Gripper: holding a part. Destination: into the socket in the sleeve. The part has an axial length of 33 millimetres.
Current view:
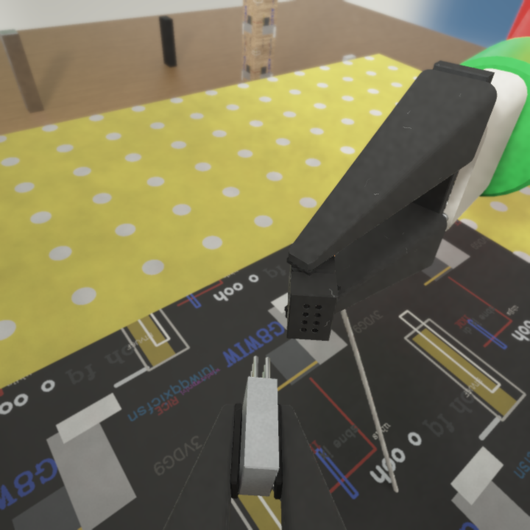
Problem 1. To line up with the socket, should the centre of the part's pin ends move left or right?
Right

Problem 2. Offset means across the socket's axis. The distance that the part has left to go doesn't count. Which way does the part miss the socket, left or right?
left

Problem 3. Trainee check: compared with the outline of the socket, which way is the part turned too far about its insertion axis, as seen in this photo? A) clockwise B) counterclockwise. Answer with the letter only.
A

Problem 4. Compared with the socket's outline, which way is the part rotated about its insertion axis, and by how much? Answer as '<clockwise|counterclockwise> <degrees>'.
clockwise 7

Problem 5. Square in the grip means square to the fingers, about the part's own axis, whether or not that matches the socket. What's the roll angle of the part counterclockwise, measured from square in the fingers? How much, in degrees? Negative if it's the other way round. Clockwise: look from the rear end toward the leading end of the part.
-7

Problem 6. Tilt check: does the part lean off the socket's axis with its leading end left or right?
Left

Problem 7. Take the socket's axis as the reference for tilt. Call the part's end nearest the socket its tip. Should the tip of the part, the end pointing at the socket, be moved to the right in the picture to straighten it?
Yes

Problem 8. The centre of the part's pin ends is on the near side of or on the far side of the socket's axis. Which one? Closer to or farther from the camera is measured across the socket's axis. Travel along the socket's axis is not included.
Far side

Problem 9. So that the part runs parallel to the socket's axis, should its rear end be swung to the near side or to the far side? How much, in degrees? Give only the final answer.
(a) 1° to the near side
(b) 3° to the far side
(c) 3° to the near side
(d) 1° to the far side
b

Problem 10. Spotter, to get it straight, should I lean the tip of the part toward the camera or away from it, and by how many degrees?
Toward the camera, 3°

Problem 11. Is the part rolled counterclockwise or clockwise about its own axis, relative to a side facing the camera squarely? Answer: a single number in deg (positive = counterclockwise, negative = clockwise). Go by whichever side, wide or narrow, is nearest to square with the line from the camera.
-7
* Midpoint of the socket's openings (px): (310, 319)
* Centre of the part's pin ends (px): (259, 369)
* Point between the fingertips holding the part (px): (257, 411)
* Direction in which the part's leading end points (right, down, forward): [0.00, -0.62, 0.78]
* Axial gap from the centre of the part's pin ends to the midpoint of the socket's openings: 0.0090 m
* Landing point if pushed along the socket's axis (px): (261, 344)
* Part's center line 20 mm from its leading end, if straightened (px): (253, 433)
